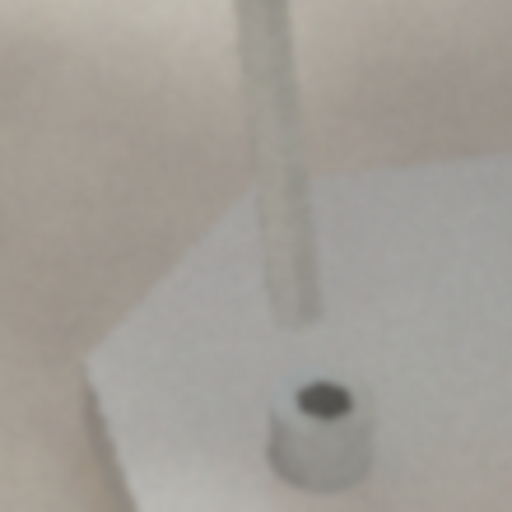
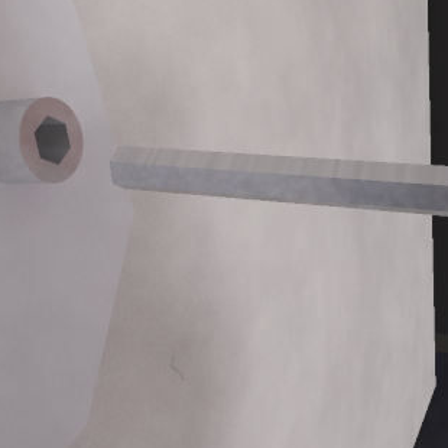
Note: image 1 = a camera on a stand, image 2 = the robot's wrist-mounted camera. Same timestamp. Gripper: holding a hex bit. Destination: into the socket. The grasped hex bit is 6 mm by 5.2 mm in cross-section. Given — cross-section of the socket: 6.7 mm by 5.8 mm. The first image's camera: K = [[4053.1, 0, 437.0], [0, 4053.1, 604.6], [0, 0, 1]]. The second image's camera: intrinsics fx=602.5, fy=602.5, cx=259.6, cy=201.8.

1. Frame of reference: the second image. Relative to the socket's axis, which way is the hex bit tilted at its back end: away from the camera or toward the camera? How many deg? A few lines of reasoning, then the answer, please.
If it were straight, the hex bit would be seen about 51° from end-on
It's seen about 60° from end-on
Its back end leans 60 - 51 = 9° away from the camera, so its tip points toward the camera
=> Away, 9°

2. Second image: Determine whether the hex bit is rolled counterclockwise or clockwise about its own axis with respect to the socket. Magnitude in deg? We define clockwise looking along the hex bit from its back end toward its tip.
0°

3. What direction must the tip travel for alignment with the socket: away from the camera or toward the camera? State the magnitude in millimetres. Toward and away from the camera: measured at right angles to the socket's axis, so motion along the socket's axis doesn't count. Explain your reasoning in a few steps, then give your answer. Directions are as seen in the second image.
The second image: tip at (119, 167), socket at (53, 140)
The first image: tip at (297, 317), socket at (324, 400)
Let g be the gap along the axis, d the offset away from the second image's camera, and s the offset downward in the second image
s ≈ 3.8 mm
In the second image it looks 8.1 mm out along the axis: 0.72 g + 0.7 d - 0.02 s = 8.1
In the first image it looks -3.4 mm across the axis (right is positive): -1.0 d + 0.04 s = -3.4
Solving: g = 7.9 mm, d = 3.6 mm
=> Toward, 3.6 mm

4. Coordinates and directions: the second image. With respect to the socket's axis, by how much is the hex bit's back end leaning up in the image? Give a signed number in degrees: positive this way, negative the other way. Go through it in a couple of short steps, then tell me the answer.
Tip at (119, 167)
30 mm back along its center line: (344, 183)
If it were straight, that would be at (335, 164)
The difference has a component of 21.6 px down in the image
At about 8.68 px/mm, that's 21.6 / 8.68 = 2.5 mm
Its back end leans asin(2.5 / 30) = 5° that way, so its tip points up in the image
=> -5
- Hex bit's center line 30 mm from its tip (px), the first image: (269, 73)
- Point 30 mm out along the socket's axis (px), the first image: (339, 177)
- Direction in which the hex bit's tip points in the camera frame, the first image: [0.07, 0.78, 0.62]
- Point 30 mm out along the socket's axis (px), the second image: (256, 132)
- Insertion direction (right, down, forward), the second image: [-0.90, -0.01, 0.43]
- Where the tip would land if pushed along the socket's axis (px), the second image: (73, 168)
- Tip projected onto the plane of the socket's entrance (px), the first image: (294, 374)

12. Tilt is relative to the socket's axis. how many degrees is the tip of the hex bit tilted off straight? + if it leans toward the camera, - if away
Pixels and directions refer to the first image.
+5°

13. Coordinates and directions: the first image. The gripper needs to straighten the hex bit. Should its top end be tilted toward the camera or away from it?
toward
